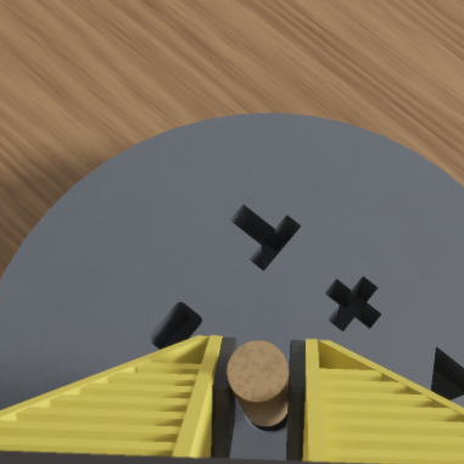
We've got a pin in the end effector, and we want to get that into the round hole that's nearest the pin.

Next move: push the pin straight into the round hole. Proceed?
Not yet. Move the pin 0.6 mm right. Then push it straight in.
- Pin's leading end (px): (265, 402)
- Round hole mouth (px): (270, 406)
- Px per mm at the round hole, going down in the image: 6.6
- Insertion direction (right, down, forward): [-0.01, 0.28, 0.96]
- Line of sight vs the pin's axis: 6 deg
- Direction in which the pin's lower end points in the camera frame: [-0.01, 0.28, 0.96]
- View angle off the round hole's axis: 6 deg
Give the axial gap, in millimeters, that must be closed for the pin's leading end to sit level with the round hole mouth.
Hard to tell from nearly end-on: roughly 0 to 11 mm. A side view would settle it.
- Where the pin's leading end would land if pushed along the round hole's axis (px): (266, 405)
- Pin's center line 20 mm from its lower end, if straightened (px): (262, 387)
